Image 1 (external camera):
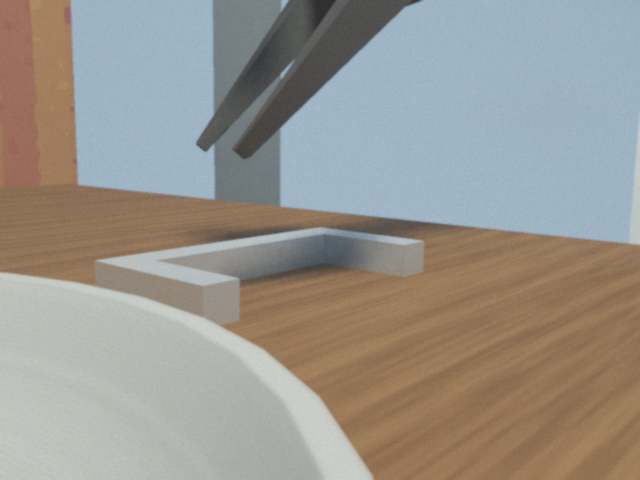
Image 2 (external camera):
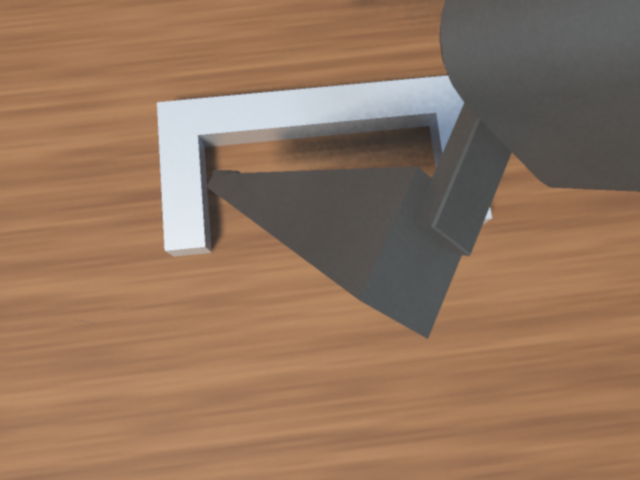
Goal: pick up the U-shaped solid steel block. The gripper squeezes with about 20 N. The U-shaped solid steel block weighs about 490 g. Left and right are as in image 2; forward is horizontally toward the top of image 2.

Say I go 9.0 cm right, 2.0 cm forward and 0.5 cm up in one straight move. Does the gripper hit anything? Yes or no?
No
